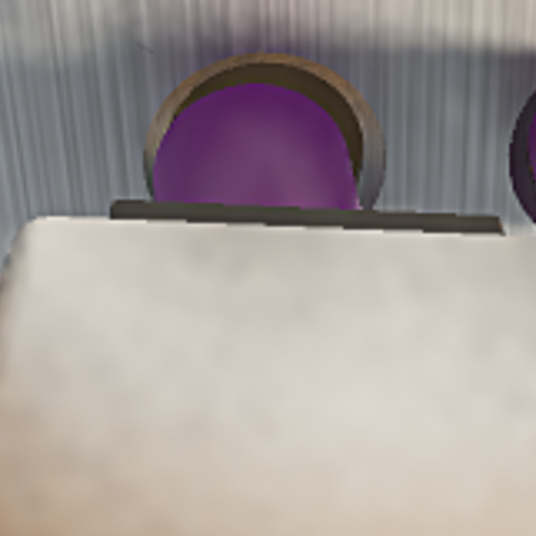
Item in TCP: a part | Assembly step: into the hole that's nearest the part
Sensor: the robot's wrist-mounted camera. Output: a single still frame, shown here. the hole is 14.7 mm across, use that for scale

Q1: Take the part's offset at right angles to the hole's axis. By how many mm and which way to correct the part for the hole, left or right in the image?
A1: 1.0 mm right
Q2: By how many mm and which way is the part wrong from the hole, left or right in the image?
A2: 1.0 mm left
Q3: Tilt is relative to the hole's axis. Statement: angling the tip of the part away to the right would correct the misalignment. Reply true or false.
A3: true
